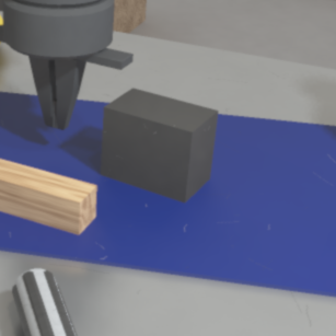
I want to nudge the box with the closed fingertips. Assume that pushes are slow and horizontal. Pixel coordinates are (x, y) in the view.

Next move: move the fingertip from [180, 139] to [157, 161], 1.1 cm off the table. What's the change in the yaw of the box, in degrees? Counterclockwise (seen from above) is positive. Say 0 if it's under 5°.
0
